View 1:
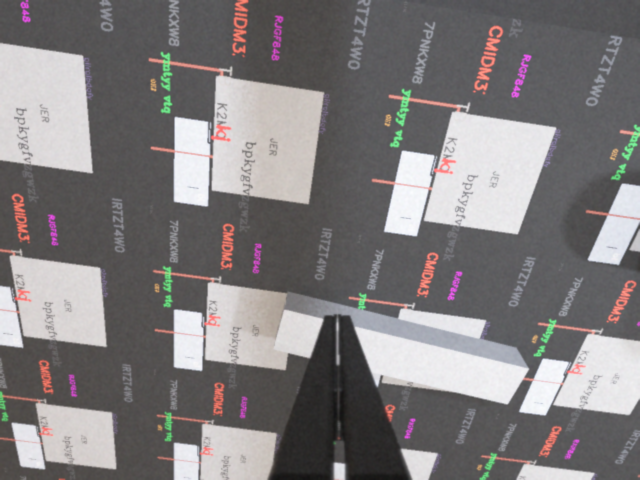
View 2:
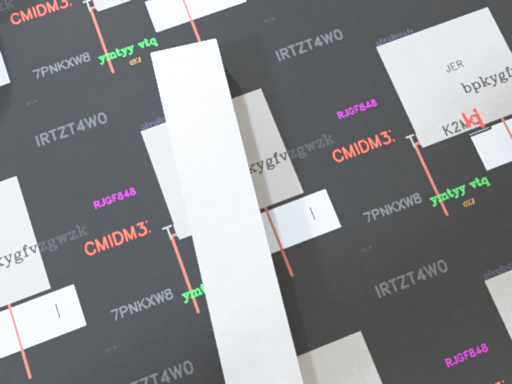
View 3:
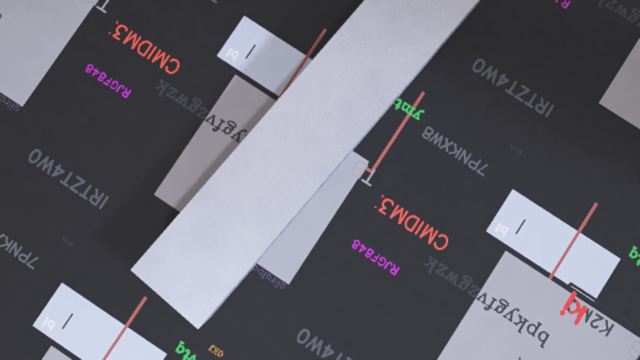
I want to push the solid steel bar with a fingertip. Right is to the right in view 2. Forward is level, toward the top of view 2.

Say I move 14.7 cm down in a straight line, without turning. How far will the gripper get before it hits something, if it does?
All the way
